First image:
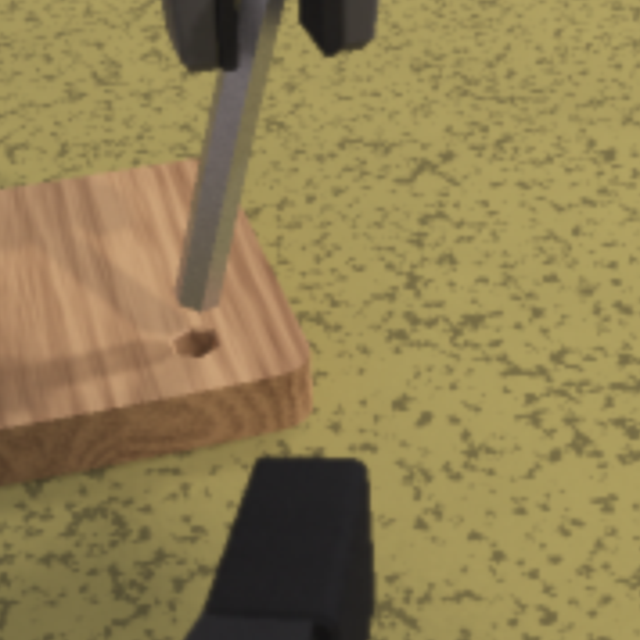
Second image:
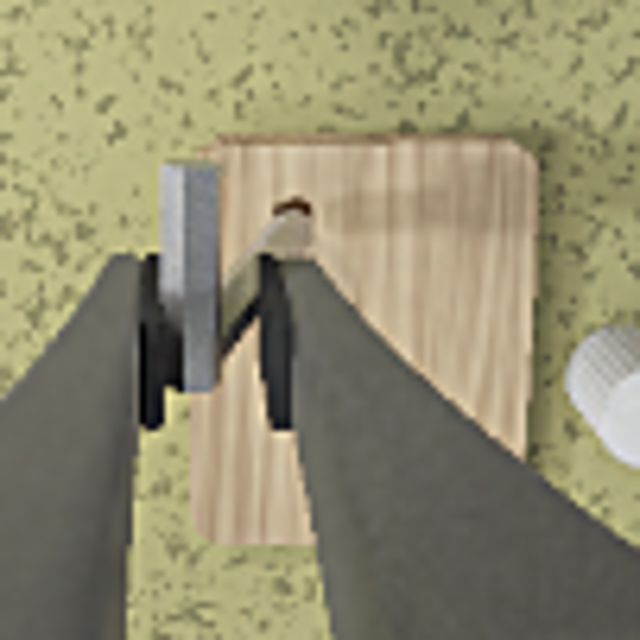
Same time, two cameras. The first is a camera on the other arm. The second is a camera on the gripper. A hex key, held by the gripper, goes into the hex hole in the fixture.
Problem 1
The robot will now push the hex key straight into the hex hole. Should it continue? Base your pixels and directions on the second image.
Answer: No. Tilt the hex key's back end 15° to the right, pivoting on its tip. Move the hex key 0.9 mm to the right. Then guide it straight in.

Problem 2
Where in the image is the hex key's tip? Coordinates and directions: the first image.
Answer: (195, 301)

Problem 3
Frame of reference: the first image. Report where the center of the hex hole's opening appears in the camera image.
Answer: (194, 341)

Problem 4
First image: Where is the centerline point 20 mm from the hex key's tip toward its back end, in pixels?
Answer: (218, 185)

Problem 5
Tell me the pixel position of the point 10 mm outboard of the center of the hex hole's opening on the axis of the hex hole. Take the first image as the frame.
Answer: (188, 288)

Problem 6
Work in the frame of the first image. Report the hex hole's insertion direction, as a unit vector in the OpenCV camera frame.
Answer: [-0.04, 0.91, 0.42]

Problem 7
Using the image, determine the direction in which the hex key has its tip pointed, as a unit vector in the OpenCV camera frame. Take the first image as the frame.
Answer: [-0.27, 0.91, 0.30]

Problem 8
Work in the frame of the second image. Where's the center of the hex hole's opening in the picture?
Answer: (296, 219)

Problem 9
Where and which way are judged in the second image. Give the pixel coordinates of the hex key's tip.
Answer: (294, 229)

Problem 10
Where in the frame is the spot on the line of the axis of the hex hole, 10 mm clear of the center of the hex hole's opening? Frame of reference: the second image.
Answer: (301, 233)

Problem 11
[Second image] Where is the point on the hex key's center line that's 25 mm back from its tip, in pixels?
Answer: (261, 269)

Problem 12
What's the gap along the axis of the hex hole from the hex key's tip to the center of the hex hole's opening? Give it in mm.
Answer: 7.4 mm

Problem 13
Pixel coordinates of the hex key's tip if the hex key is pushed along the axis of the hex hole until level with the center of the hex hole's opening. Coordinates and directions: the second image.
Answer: (291, 218)

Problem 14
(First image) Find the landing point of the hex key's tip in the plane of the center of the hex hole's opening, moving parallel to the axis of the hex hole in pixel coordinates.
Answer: (200, 340)

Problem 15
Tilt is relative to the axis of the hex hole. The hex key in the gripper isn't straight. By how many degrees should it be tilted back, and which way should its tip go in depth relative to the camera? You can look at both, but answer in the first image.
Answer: 2°, tip away from the camera

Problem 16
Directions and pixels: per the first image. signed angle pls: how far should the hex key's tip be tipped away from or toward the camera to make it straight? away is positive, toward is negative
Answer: +2°
